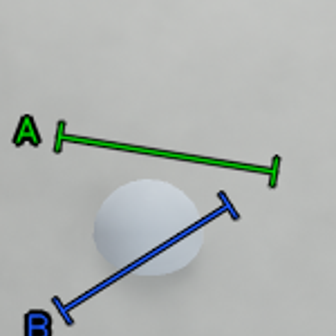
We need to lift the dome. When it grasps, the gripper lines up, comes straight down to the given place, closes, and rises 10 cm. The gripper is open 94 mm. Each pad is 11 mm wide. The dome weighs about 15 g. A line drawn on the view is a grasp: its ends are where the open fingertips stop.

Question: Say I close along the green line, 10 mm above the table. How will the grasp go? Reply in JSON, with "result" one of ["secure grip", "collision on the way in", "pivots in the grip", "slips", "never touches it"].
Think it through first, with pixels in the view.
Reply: Open fingertips: (59, 136) and (274, 171)
Way in: clear.
Between the pads: nothing. They close 12 mm to the side of it.
Answer: {"result": "never touches it"}
